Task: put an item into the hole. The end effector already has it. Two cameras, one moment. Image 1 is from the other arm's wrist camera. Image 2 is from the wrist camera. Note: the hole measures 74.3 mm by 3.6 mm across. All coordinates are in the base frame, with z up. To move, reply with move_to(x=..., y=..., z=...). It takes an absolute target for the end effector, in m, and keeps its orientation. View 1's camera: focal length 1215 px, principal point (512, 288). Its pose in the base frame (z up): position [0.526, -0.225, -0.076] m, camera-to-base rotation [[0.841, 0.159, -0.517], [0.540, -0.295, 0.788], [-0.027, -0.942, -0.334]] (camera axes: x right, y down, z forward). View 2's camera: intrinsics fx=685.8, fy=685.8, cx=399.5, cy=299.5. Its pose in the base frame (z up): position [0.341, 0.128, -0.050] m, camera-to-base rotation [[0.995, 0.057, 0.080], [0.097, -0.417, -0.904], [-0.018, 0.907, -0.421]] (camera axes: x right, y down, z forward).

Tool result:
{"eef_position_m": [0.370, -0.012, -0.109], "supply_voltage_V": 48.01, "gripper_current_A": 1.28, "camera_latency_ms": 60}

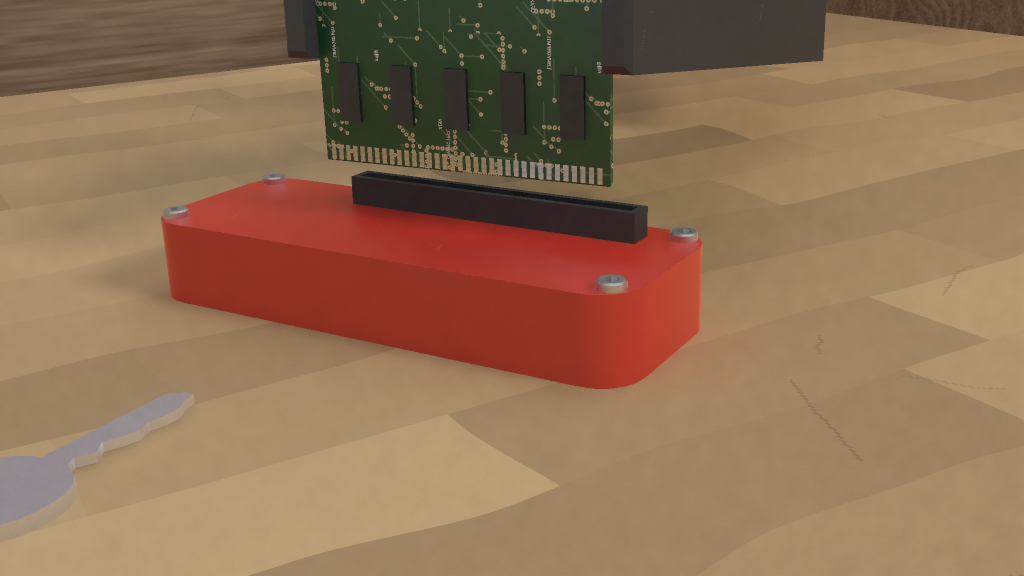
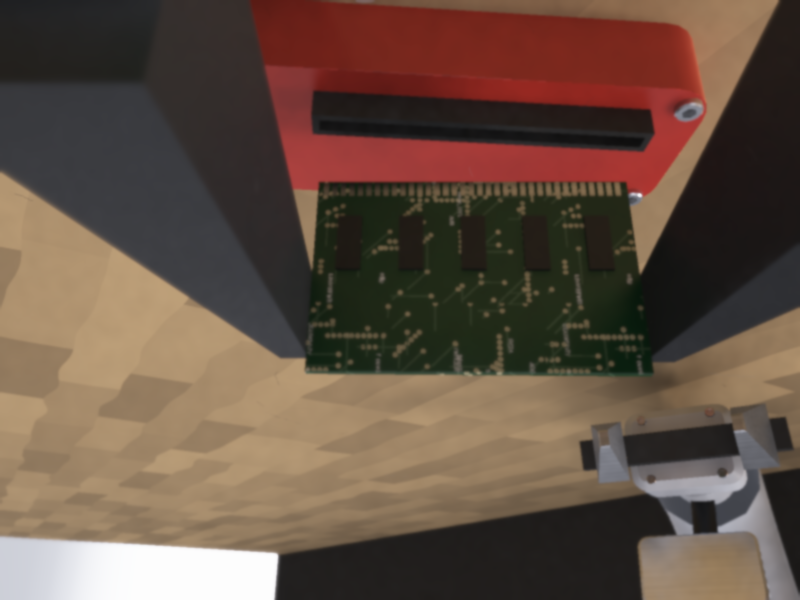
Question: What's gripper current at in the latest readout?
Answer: 1.28 A
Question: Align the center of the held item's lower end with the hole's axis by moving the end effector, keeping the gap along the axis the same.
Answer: move_to(x=0.371, y=-0.002, z=-0.109)
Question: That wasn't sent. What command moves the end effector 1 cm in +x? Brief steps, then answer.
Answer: Now at [0.370, -0.012, -0.109]
Move by [0.010, 0.000, 0.000]
x: 0.370 + 0.010 = 0.380
y: -0.012 + 0.000 = -0.012
z: -0.109 + 0.000 = -0.109
=> move_to(x=0.380, y=-0.012, z=-0.109)
